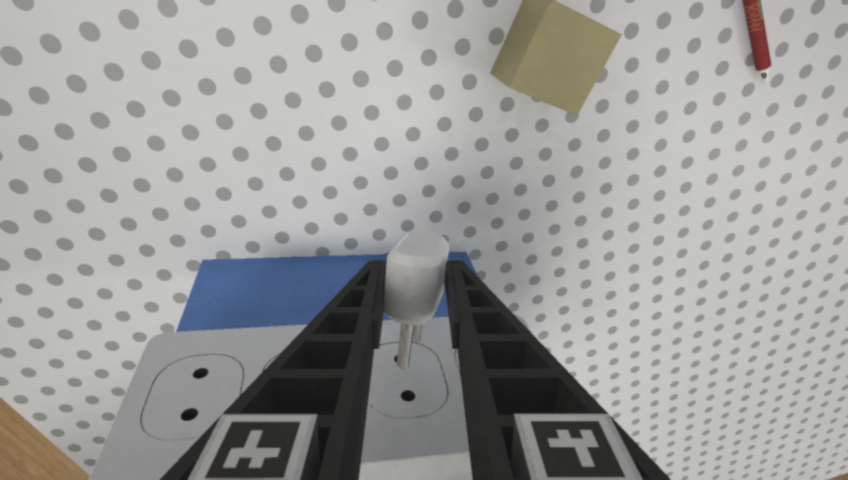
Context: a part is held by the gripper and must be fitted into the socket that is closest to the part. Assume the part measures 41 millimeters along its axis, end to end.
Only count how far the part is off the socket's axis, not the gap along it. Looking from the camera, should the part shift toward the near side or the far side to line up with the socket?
Far side
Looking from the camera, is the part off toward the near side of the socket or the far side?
Near side
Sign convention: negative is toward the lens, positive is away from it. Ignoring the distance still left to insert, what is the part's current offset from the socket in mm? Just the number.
-4
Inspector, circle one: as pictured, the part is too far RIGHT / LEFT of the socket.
Right
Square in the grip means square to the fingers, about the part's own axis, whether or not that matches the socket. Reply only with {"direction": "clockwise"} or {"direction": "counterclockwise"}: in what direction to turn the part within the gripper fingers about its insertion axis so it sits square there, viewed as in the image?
{"direction": "counterclockwise"}
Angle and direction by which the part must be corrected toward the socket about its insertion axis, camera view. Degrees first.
23° counterclockwise
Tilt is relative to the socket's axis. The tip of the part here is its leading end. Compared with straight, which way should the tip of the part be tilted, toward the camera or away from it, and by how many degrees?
Away from the camera, 14°
